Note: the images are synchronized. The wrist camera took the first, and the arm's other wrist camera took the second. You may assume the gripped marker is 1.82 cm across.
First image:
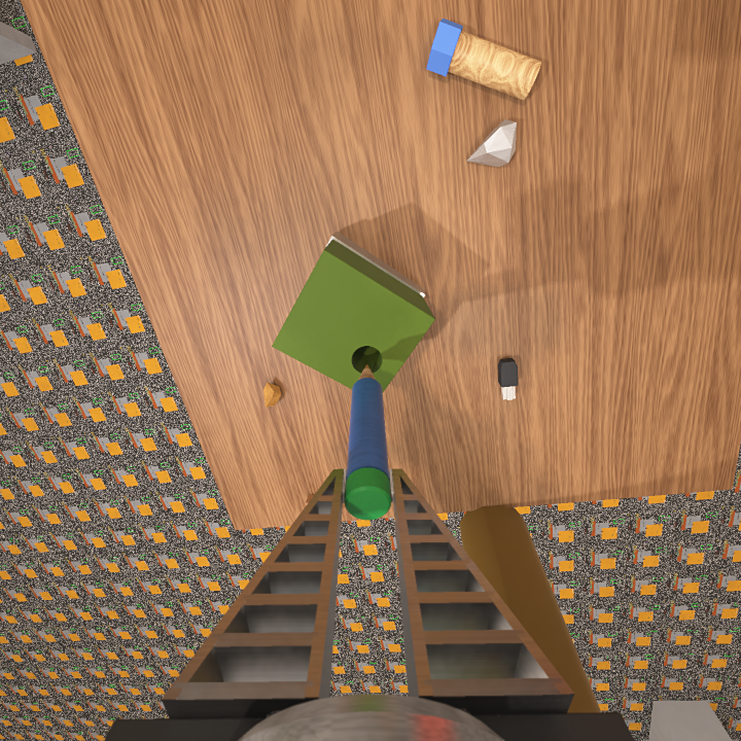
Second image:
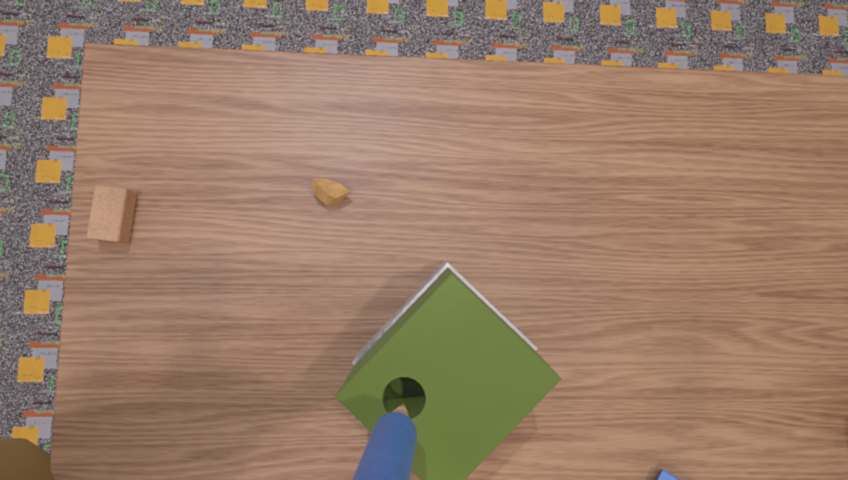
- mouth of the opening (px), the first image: (366, 360)
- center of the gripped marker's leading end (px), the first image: (366, 366)
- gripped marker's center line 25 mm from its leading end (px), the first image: (367, 383)
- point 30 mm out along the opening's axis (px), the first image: (367, 379)
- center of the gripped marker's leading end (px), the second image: (403, 405)
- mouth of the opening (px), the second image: (404, 398)
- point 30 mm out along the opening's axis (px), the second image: (399, 421)
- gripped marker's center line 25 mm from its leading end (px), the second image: (397, 426)
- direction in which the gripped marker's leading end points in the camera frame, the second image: [0.05, 0.01, 1.00]
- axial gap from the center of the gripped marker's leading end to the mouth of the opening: 10.4 mm
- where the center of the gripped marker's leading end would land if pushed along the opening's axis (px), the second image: (404, 398)
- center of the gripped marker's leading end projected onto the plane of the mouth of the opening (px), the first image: (366, 360)

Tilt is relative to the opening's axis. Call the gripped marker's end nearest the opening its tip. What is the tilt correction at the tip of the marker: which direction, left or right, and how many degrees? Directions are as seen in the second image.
Left, 2°

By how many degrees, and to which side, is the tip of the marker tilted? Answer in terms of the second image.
2° to the right

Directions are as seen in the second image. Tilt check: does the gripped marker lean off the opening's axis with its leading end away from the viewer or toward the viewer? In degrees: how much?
0 deg
